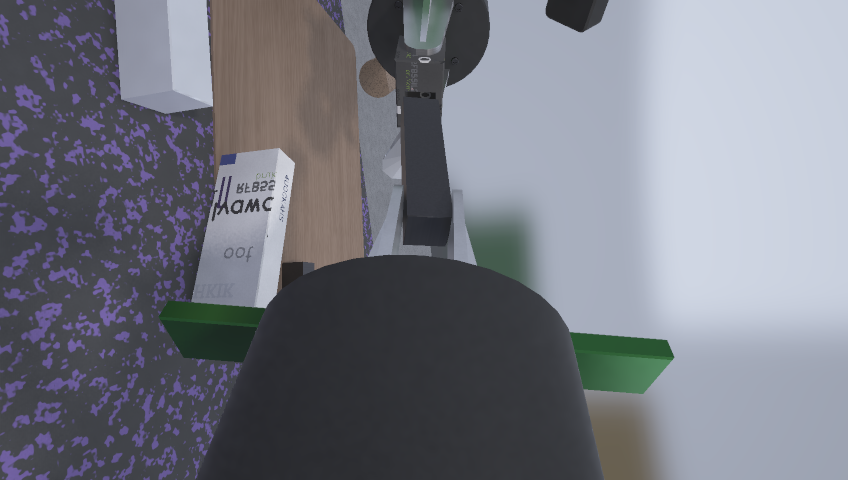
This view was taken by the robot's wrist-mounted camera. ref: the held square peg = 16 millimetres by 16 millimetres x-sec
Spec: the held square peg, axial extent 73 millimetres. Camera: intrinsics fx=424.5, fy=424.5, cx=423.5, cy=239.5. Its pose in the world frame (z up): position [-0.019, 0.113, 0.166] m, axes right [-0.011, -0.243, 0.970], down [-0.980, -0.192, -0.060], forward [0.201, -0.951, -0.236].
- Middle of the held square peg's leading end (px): [418, 113]
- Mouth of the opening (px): [419, 106]
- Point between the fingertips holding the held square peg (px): [427, 197]
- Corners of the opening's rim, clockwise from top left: [404, 91], [435, 92], [434, 119], [404, 118]
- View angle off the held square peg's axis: 34°
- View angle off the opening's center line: 33°
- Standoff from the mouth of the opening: 30.6 mm
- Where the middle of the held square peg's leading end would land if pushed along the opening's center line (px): [422, 78]
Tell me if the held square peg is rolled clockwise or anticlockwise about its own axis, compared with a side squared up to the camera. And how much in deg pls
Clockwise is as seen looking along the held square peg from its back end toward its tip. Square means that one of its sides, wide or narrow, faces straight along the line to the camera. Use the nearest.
10° clockwise
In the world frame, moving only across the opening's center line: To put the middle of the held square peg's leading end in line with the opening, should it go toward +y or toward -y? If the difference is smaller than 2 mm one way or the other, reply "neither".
-y
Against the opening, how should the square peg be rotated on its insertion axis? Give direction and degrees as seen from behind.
Anticlockwise 6°
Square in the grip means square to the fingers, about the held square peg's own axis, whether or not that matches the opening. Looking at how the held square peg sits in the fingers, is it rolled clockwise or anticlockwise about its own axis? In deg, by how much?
4° clockwise
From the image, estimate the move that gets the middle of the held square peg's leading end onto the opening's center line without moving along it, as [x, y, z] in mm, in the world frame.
[-7.4, -13.1, -5.1]
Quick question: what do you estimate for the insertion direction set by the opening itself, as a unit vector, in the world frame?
[0.88, -0.48, -0.05]
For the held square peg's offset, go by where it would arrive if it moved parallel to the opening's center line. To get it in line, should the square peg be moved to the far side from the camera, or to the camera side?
To the far side from the camera, 15.9 mm.
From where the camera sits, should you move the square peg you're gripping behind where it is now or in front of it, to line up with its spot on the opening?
Behind
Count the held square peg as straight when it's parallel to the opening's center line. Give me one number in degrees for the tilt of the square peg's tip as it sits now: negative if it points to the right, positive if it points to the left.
+6°
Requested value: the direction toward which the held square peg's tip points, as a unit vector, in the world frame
[0.88, -0.45, -0.15]
